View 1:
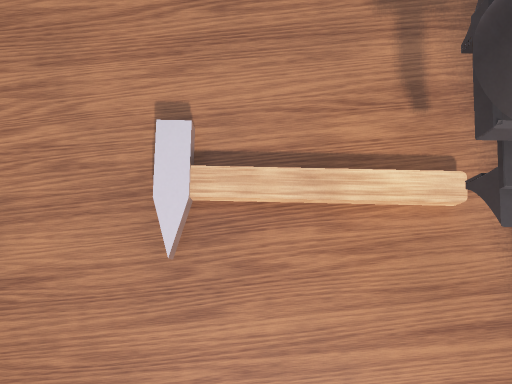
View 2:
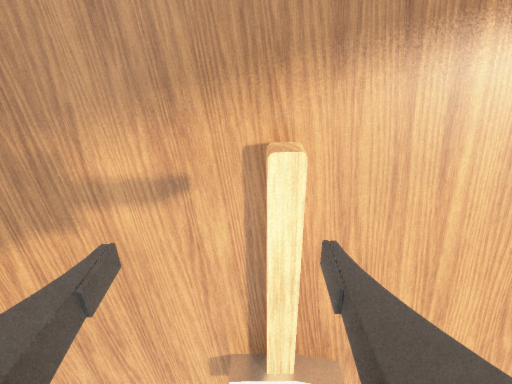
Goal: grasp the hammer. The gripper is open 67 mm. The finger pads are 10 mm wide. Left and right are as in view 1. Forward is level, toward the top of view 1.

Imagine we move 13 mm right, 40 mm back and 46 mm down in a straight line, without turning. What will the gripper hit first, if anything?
Nothing
